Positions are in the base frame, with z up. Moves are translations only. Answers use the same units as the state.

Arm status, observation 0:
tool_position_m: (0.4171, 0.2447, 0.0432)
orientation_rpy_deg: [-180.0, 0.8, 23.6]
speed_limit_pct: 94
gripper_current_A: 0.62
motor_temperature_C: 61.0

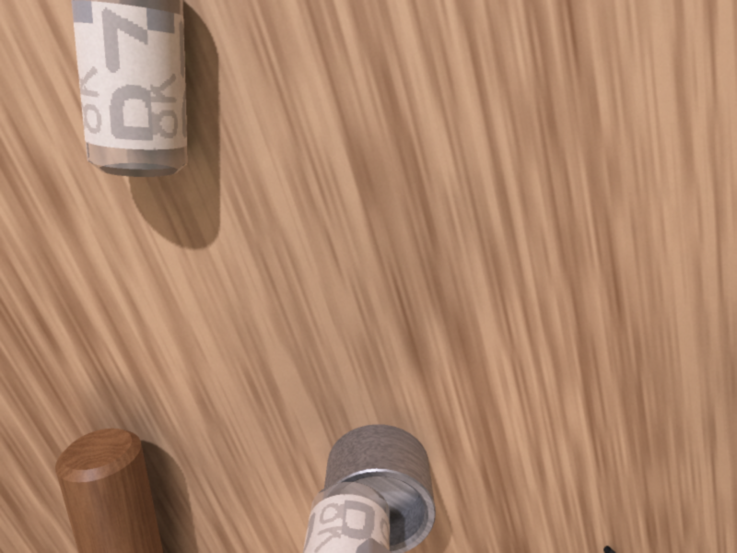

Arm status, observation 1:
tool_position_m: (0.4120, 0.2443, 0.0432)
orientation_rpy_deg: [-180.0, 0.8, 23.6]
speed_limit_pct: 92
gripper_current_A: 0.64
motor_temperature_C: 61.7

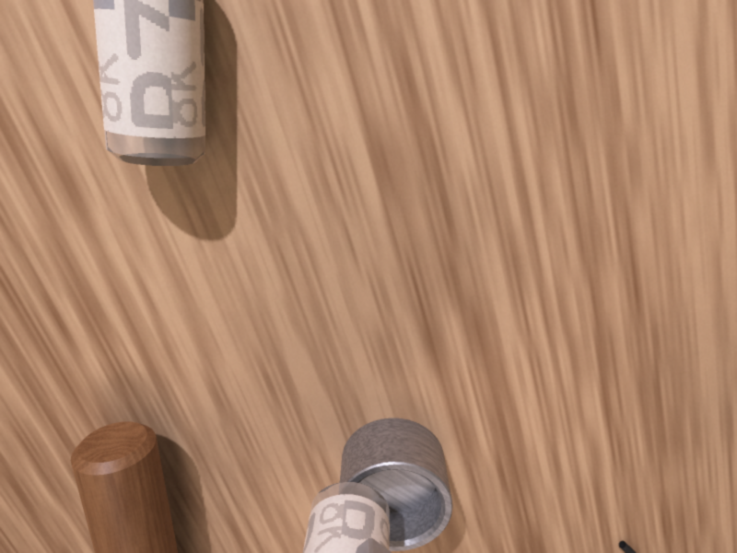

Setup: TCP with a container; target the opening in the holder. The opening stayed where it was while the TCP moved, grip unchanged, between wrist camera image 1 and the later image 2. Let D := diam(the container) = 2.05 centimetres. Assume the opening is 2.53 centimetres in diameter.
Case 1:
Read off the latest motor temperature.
61.7 C
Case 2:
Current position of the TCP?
(0.4120, 0.2443, 0.0432)
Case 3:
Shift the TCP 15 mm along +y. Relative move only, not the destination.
(0.0000, 0.0150, 0.0000)
